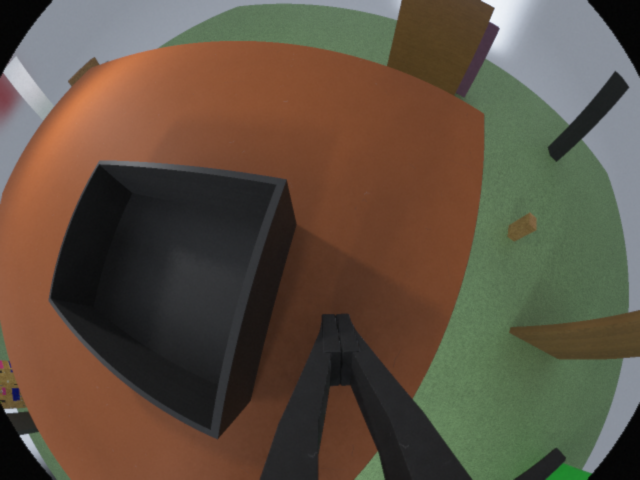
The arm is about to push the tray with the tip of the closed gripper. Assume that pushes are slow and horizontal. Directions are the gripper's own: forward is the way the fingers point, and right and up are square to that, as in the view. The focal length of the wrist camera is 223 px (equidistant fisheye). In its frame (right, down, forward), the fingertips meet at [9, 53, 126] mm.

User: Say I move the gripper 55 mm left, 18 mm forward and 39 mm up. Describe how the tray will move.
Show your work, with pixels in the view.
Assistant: The push goes from [335, 329] to [249, 259].
In the view, it goes mostly left.
The center of mass is at [151, 271]. Projected to the push's height, it's at [158, 273].
The push's line passes above the center of mass.
Pushing left, above the center of mass, turns it counterclockwise.
Answer: It slides, and turns counterclockwise by about 10° (seen from above).
